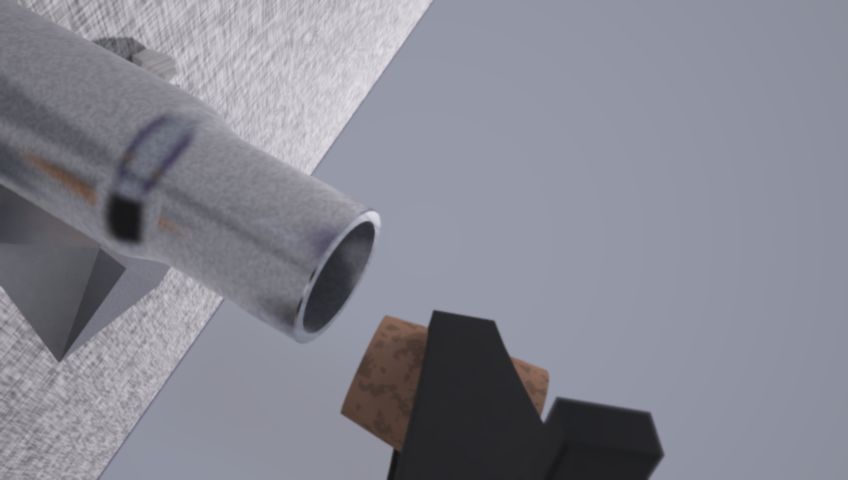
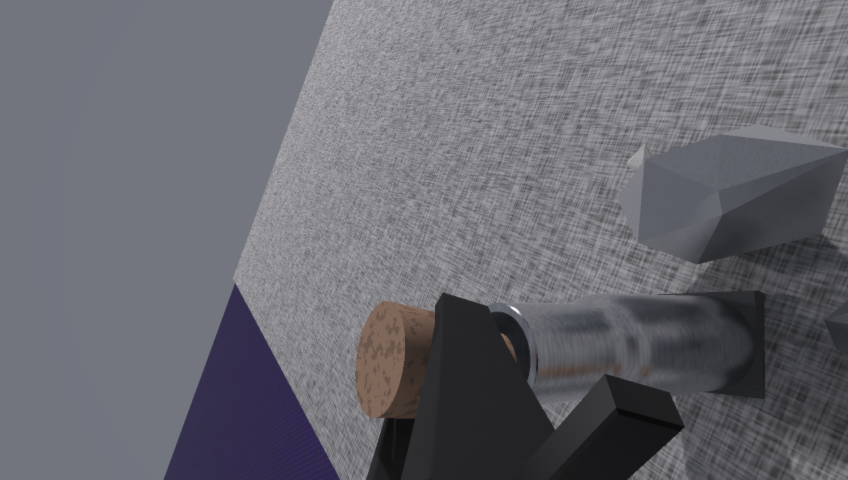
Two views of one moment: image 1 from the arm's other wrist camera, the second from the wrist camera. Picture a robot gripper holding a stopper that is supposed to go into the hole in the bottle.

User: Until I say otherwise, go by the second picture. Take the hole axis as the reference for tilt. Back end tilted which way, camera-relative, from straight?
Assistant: Away from the camera.
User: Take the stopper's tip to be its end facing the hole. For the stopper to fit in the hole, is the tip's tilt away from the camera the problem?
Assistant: No
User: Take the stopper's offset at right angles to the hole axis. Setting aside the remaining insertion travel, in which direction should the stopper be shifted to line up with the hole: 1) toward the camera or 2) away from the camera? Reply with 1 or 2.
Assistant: 2
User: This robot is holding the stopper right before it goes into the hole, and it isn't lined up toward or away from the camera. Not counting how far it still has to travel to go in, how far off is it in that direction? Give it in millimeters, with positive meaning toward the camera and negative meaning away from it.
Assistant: +13.6 mm
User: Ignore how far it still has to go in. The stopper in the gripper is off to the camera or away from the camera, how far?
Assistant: To the camera, 13.6 mm.
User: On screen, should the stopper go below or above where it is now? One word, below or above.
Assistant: above
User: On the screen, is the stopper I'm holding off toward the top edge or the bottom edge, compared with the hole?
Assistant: bottom
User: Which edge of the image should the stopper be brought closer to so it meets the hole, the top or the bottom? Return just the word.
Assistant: top
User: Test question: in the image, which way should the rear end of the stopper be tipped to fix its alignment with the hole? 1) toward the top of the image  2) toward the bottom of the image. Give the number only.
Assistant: 2
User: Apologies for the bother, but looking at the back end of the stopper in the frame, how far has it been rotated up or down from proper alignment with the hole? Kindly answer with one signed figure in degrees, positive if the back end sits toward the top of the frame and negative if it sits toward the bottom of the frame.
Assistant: +9°
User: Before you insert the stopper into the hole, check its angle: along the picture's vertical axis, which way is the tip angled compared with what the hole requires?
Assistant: Down
